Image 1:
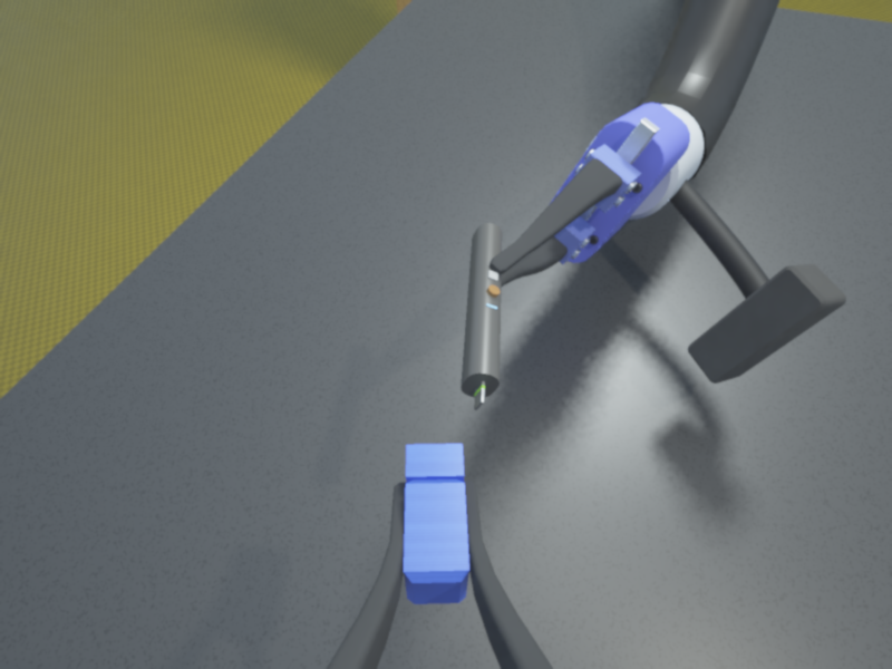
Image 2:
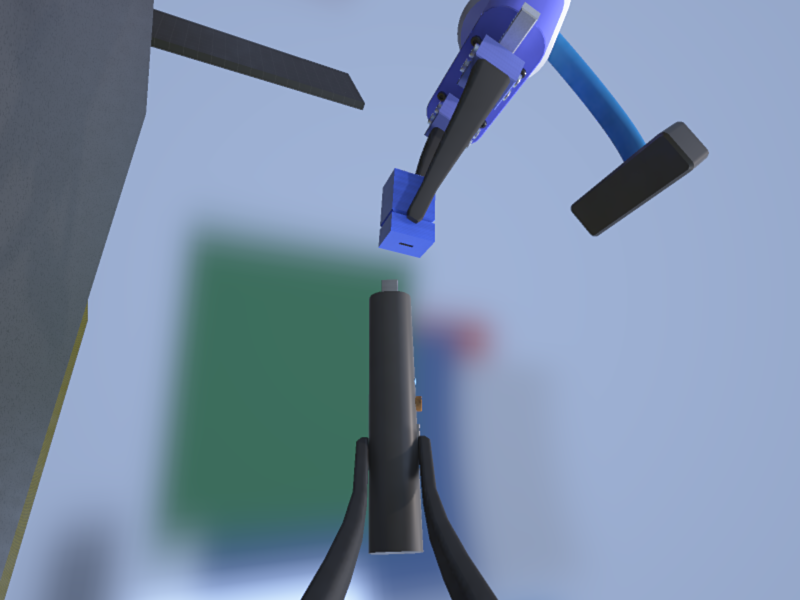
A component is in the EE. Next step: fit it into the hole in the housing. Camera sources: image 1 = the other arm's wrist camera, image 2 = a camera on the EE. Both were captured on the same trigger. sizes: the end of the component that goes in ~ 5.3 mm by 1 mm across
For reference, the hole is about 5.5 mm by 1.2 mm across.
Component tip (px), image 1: [478, 406]
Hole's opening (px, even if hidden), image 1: [434, 462]
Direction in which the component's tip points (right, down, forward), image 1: [-0.09, 0.75, -0.65]
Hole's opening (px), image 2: [406, 244]
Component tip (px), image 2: [389, 280]
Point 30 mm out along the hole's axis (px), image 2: [403, 318]
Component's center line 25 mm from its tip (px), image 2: [391, 351]
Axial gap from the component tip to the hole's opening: 24 mm
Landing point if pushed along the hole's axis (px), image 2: [393, 219]
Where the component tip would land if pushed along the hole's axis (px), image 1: [485, 481]
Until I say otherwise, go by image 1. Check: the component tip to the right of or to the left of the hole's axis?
Right
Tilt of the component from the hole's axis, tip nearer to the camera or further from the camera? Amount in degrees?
1 degree further
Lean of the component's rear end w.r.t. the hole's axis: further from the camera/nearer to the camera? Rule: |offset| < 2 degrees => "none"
none
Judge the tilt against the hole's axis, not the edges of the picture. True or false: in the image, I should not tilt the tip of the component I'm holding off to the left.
True
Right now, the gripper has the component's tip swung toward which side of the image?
Left
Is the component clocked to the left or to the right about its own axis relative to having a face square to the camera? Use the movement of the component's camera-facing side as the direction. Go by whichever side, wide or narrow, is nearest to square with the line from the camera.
Right
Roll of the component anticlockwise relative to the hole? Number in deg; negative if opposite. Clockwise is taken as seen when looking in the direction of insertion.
22
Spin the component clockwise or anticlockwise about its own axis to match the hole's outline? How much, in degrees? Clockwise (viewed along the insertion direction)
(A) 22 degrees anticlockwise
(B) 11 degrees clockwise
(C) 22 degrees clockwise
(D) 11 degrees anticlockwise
C
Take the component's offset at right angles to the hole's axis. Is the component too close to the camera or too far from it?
Too far
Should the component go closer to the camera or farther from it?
Closer
